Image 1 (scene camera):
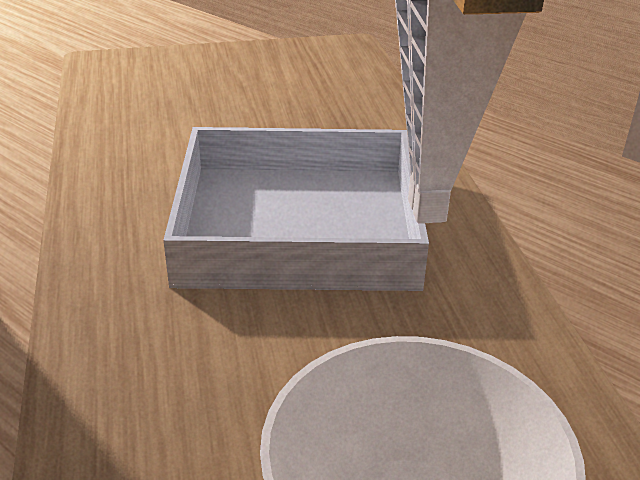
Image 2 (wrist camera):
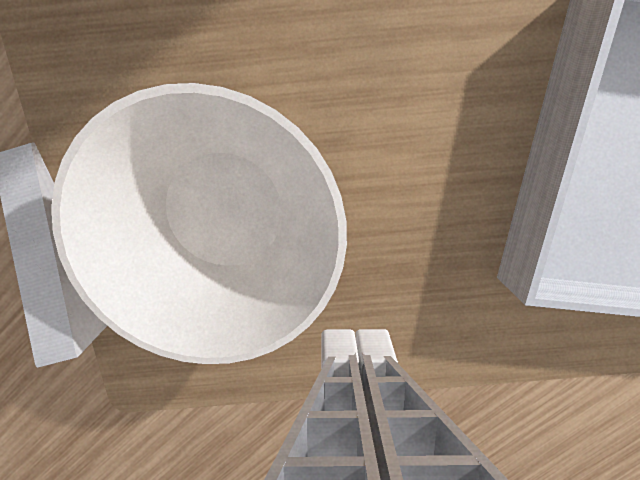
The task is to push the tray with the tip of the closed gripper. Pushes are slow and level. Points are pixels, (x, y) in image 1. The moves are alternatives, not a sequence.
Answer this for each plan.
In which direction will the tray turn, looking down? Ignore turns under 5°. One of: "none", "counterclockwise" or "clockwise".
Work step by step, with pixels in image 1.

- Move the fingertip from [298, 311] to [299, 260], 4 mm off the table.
Center of mass: [298, 210]
Looking along the push, its line passes 1 mm right of the center of mass.
That leaves almost no lever to turn it.
Answer: none

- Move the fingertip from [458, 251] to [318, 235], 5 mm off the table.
Center of mass: [298, 210]
Looking along the push, its line passes 17 mm left of the center of mass.
Pushing on the left turns it clockwise.
Answer: clockwise

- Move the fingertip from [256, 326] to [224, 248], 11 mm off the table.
Center of mass: [298, 210]
Looking along the push, its line passes 55 mm left of the center of mass.
Pushing on the left turns it clockwise.
Answer: clockwise

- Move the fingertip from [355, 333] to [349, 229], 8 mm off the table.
Center of mass: [298, 210]
Looking along the push, its line passes 32 mm right of the center of mass.
Pushing on the right turns it counterclockwise.
Answer: counterclockwise

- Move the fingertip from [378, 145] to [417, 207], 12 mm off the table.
Center of mass: [298, 210]
Looking along the push, its line passes 76 mm left of the center of mass.
Pushing on the left turns it clockwise.
Answer: clockwise

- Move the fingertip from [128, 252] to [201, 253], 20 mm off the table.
Center of mass: [298, 210]
Looking along the push, its line passes 60 mm right of the center of mass.
Pushing on the right turns it counterclockwise.
Answer: counterclockwise

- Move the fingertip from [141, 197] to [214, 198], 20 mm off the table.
Center of mass: [298, 210]
Looking along the push, its line passes 1 mm right of the center of mass.
That leaves almost no lever to turn it.
Answer: none

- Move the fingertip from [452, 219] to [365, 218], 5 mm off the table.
Center of mass: [298, 210]
The line of the push goes through the center of mass.
That leaves almost no lever to turn it.
Answer: none
